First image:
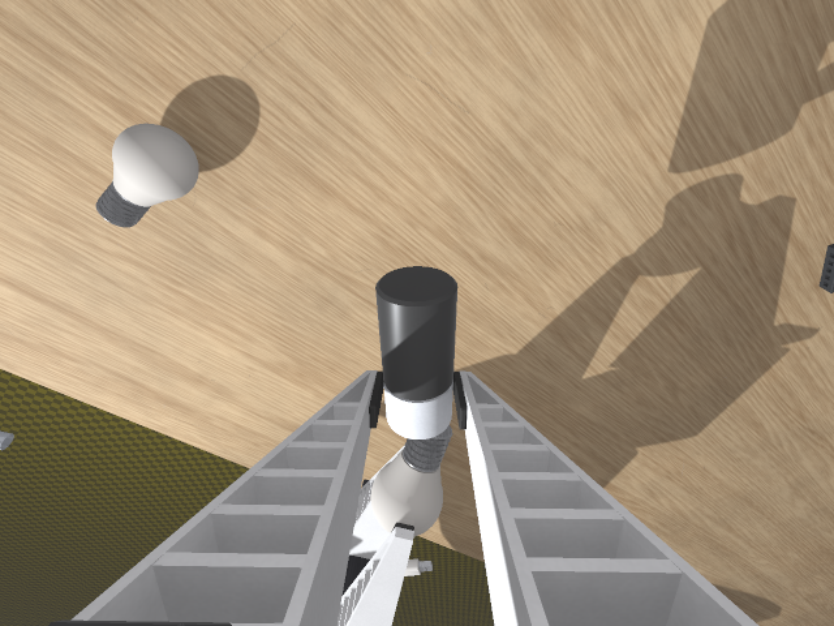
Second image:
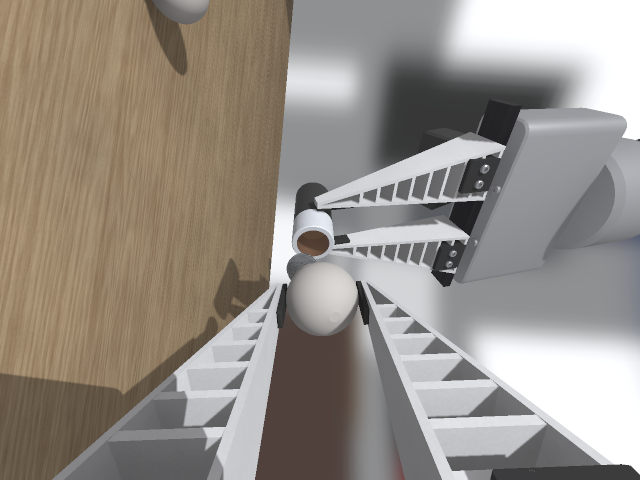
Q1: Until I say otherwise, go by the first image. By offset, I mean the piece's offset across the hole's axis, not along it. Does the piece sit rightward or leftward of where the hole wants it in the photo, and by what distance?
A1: Rightward, 4.7 mm
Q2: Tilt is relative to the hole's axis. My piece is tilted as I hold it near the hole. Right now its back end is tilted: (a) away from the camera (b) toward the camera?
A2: b
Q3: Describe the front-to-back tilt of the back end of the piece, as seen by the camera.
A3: Leaning toward the camera
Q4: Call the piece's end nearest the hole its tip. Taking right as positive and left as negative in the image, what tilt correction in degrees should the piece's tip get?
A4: -18.5°
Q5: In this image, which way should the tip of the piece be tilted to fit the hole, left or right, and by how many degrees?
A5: Left, 18.5 degrees
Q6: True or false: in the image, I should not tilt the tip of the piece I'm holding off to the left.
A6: False
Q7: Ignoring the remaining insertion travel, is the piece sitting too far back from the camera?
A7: Yes.
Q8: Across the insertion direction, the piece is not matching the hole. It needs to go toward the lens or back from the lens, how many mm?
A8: Toward the lens, 5.4 mm.
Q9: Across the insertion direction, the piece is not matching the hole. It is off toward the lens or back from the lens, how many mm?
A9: Back from the lens, 5.4 mm.
